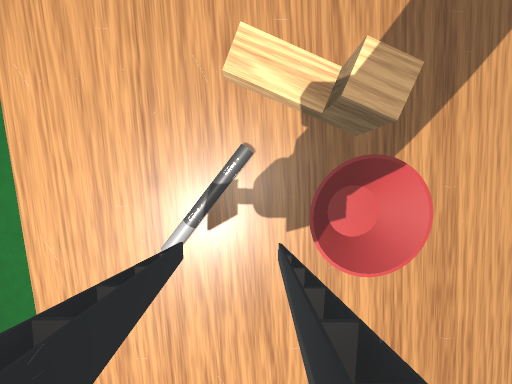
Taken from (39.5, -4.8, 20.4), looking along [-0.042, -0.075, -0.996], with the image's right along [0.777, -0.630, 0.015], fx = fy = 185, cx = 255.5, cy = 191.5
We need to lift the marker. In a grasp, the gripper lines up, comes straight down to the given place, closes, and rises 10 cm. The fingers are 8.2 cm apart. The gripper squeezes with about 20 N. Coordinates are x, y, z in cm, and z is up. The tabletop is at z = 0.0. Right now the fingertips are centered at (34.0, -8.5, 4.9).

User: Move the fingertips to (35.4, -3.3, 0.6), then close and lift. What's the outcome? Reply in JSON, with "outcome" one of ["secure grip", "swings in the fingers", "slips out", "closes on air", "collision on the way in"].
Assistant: {"outcome": "secure grip"}
